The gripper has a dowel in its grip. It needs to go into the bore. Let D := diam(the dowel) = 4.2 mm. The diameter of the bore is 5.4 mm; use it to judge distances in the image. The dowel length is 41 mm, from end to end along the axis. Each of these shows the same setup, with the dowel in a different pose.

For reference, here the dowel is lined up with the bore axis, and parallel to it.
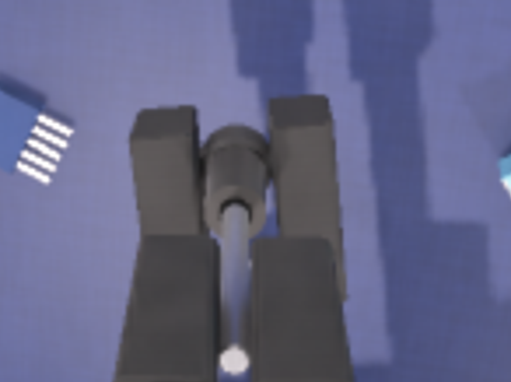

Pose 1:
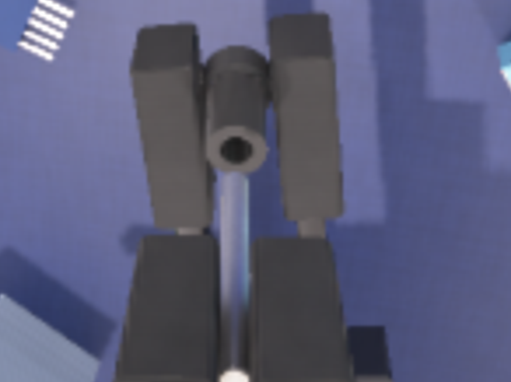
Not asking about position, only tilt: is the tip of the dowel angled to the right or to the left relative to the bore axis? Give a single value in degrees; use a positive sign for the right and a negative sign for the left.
0
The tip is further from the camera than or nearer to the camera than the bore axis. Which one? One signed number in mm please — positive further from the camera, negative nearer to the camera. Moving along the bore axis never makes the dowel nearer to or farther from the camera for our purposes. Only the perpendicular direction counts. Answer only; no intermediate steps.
+0.1
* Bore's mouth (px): [236, 150]
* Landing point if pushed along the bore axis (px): [235, 151]
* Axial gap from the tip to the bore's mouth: 8.0 mm

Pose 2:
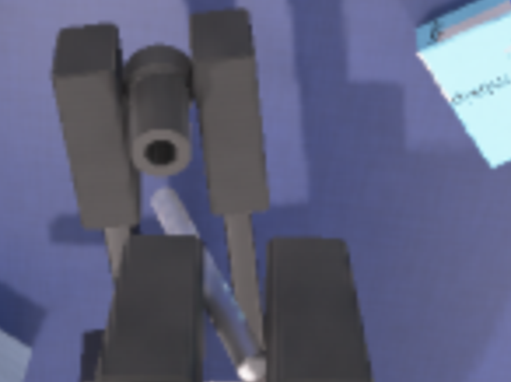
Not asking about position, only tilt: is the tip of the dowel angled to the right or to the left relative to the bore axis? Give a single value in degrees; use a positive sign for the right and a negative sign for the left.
-16
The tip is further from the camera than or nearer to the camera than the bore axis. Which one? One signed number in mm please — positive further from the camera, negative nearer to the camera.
+1.6
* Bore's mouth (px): [161, 153]
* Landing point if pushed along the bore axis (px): [162, 160]
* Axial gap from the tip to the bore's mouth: 9.5 mm

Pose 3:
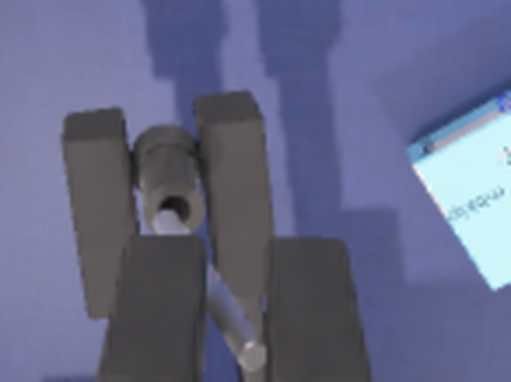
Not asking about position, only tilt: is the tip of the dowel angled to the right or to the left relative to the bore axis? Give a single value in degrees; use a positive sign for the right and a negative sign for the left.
-13
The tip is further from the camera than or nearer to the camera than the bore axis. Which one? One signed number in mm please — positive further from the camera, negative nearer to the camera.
-0.6
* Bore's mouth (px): [174, 211]
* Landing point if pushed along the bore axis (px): [163, 210]
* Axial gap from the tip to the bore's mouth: 3.9 mm

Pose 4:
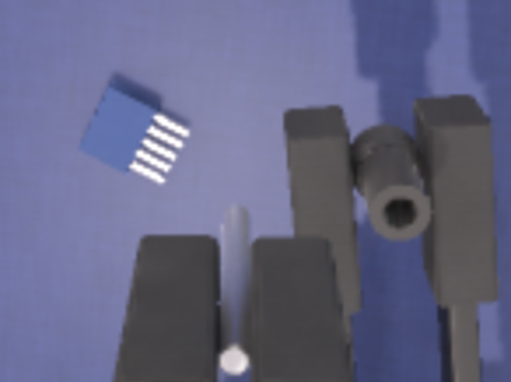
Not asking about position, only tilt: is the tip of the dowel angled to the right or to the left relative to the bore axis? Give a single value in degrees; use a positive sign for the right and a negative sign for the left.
0
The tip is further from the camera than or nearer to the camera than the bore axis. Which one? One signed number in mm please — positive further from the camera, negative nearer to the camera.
-5.2
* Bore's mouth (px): [400, 213]
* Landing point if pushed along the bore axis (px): [236, 206]
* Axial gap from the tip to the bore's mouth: 3.5 mm

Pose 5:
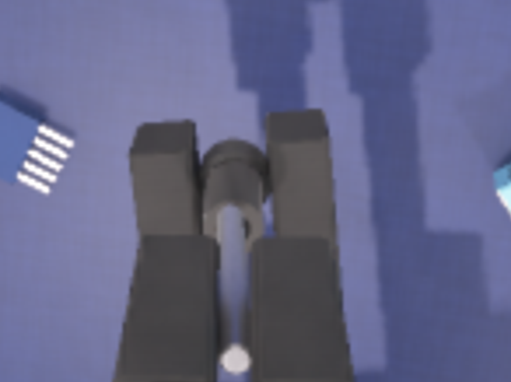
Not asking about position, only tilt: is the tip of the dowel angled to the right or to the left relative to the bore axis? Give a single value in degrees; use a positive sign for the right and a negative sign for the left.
-1
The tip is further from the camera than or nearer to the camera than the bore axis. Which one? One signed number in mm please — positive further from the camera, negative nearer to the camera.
-3.6
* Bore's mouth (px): [233, 228]
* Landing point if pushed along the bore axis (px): [230, 208]
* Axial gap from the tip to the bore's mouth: 2.9 mm

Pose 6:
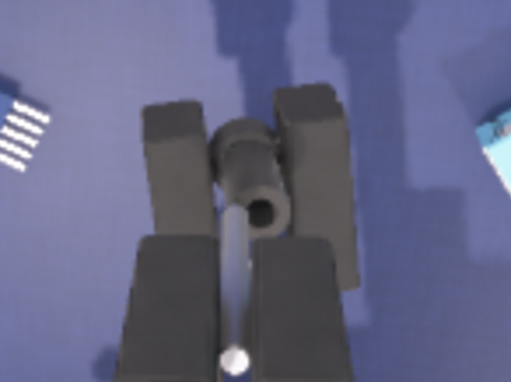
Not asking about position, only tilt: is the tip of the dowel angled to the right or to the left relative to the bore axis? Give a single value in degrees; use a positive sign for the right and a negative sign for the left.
+6
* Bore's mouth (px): [260, 213]
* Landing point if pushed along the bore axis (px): [235, 214]
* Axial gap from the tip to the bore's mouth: 0.4 mm
